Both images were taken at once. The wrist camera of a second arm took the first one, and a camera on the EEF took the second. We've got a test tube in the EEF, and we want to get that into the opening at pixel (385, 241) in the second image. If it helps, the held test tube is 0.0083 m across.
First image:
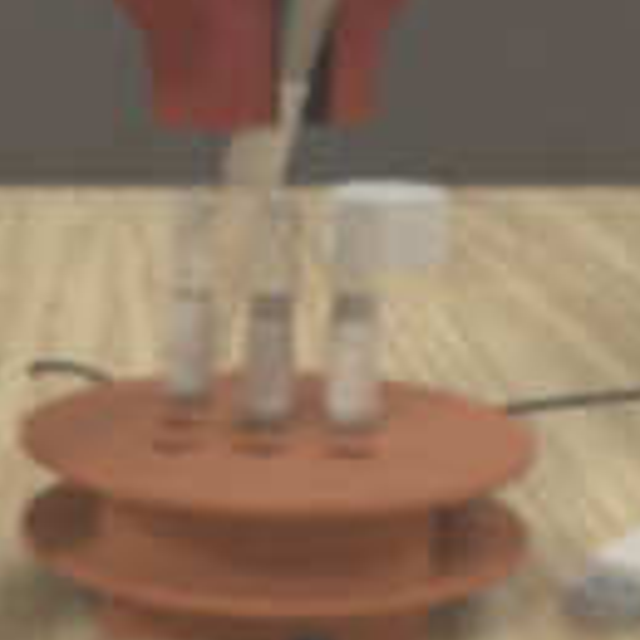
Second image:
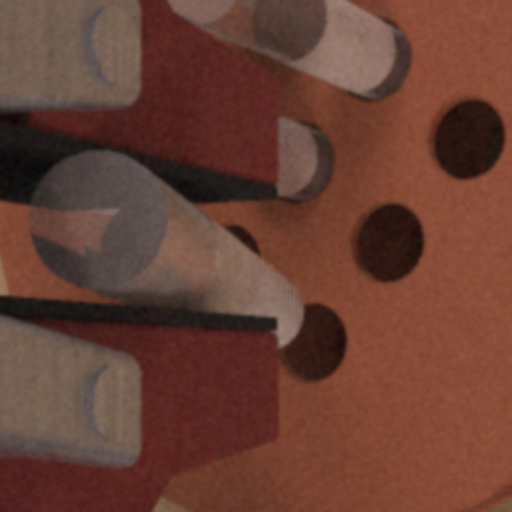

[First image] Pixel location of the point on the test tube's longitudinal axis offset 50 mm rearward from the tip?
(283, 67)
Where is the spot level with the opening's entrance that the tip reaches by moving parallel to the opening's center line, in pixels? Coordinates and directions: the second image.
(329, 318)
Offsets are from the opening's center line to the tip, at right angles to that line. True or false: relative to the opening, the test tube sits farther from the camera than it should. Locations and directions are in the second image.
True
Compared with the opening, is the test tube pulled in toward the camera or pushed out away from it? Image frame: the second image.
Pushed out
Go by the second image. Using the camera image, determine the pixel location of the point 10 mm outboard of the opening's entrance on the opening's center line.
(346, 233)
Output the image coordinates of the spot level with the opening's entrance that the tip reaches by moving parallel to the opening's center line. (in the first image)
(195, 445)
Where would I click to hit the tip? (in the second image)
(264, 312)
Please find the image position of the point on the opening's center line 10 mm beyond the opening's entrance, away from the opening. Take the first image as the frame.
(263, 389)
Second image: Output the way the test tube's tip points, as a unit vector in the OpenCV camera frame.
[0.03, 0.03, 1.00]
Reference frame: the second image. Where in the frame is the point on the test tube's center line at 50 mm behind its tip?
(157, 252)
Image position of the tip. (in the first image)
(197, 356)
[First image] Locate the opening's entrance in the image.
(261, 447)
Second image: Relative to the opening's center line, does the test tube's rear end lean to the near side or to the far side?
near side
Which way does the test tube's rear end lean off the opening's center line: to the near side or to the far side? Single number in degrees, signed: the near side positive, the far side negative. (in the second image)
19.4
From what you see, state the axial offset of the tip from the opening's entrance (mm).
15 mm
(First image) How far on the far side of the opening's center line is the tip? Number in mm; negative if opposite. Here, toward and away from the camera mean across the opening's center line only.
0
